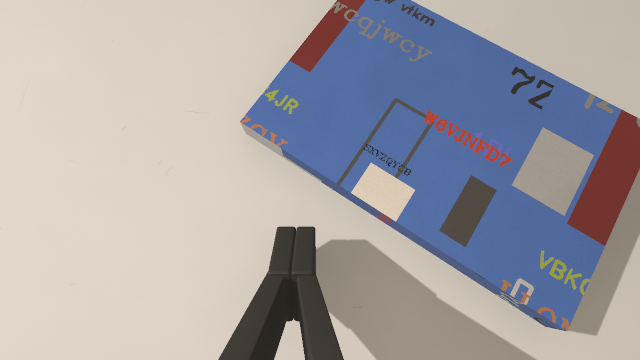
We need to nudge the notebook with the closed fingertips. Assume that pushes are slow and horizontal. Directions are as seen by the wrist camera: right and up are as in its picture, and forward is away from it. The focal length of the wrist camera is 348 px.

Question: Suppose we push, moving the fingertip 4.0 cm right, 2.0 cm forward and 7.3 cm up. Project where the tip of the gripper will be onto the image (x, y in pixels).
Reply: (389, 76)

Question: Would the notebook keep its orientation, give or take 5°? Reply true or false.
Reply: false

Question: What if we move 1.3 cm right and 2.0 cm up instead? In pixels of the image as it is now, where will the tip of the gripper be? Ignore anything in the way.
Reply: (331, 196)

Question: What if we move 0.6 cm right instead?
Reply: (313, 249)
